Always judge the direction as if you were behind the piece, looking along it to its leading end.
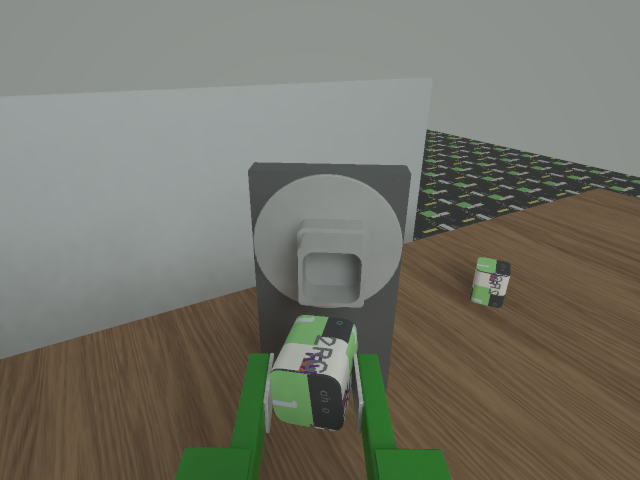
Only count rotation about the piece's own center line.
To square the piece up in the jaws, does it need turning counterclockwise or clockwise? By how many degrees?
6° clockwise
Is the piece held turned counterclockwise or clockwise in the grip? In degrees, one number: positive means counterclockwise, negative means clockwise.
+6
